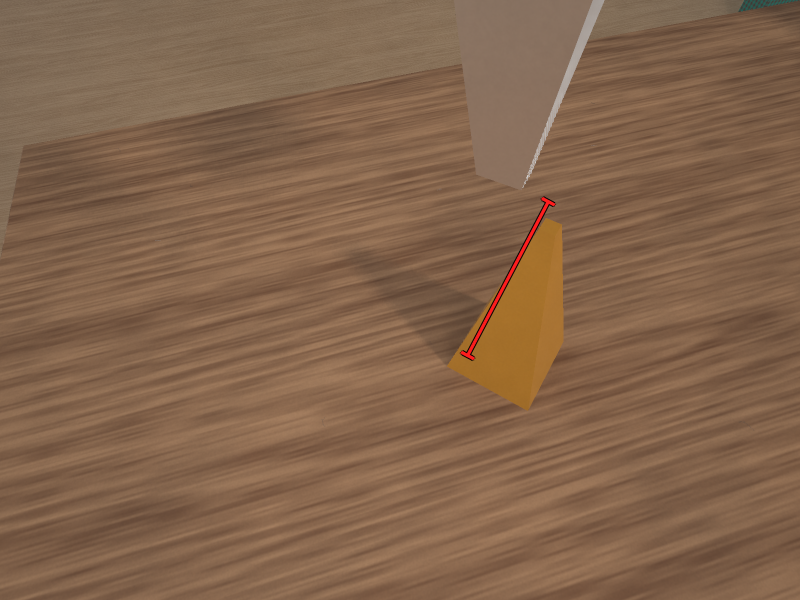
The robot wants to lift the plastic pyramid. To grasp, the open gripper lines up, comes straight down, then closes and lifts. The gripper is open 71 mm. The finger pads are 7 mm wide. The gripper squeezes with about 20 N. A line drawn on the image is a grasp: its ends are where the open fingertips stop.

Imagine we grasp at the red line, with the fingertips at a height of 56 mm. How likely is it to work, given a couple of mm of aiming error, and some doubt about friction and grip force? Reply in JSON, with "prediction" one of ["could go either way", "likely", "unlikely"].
{"prediction": "likely"}
